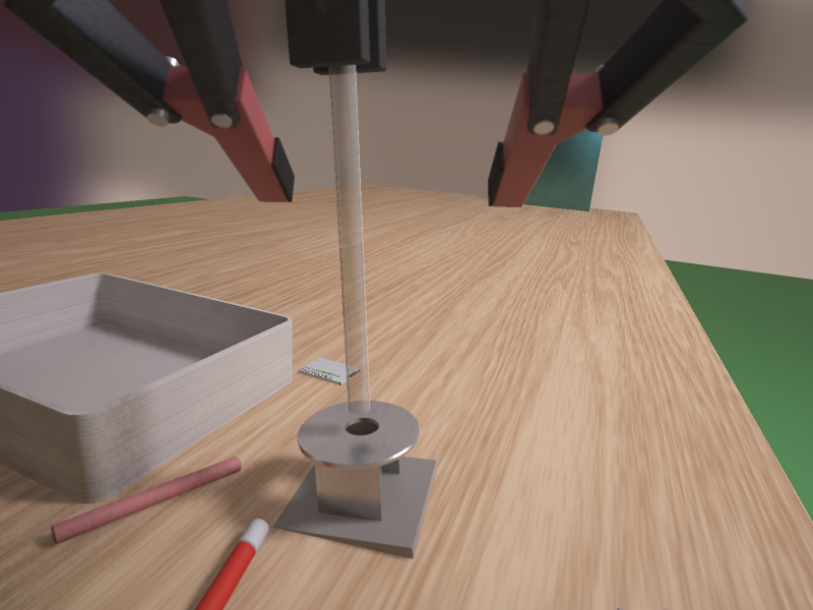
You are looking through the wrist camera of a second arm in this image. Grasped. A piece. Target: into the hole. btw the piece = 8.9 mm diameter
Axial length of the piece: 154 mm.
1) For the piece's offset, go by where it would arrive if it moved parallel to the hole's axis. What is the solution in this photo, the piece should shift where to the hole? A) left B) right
B
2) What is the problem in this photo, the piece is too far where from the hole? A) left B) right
A
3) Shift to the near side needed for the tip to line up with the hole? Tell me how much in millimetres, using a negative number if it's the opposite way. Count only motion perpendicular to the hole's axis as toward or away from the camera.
-2
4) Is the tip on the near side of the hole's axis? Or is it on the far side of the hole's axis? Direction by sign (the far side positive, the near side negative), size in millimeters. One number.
-2
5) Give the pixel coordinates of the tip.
(359, 408)
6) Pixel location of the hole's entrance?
(362, 426)
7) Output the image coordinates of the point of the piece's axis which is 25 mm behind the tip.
(356, 351)
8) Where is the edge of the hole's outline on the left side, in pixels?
(345, 427)
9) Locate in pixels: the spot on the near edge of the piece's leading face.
(359, 414)
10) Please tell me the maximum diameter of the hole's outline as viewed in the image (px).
34 px
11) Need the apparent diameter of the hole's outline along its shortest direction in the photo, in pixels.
18 px
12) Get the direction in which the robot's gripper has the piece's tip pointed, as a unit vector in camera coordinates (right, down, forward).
[0.01, 0.96, 0.29]
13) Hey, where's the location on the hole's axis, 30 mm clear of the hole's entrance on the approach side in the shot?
(359, 359)
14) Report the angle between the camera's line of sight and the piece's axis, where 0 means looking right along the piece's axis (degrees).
62°
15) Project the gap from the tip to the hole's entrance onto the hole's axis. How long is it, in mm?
9 mm
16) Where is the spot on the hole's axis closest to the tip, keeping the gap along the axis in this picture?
(361, 406)
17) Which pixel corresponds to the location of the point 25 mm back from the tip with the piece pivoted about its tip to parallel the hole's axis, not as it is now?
(356, 351)
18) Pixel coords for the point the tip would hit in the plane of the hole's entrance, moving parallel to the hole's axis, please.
(360, 429)
